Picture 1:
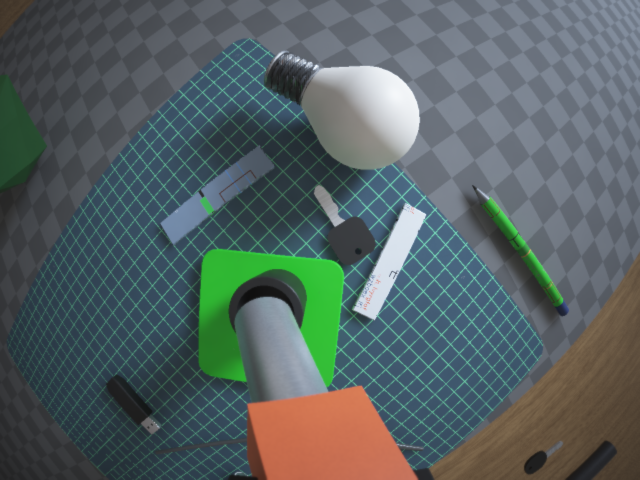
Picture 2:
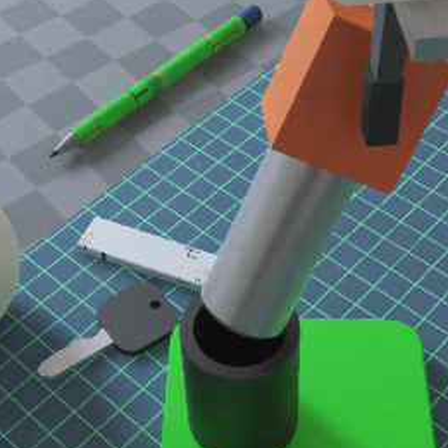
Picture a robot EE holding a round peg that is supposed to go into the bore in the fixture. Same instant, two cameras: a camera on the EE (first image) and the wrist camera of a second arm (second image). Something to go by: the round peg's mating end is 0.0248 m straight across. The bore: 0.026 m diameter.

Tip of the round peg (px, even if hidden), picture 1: (262, 317)
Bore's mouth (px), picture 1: (265, 314)
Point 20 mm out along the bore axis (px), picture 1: (256, 326)
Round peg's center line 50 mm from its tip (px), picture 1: (296, 416)
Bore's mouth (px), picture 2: (239, 327)
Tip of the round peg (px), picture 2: (239, 314)
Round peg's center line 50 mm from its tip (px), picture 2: (316, 159)
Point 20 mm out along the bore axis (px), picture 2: (237, 281)
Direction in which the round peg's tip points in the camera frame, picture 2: [-0.38, 0.87, 0.31]
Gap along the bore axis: 0.006 m
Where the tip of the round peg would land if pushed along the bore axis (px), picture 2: (240, 327)
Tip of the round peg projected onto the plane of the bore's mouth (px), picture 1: (265, 314)
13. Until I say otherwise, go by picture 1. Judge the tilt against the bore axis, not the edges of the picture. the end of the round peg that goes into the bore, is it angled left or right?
left
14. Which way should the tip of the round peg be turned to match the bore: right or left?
Right
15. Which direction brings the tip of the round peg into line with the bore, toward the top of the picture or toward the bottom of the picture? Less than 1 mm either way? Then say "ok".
ok
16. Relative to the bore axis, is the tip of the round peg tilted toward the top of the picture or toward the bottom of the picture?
Up
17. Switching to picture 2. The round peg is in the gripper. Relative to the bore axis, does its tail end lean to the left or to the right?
Right
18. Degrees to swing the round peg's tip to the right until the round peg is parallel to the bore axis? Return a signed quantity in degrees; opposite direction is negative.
25
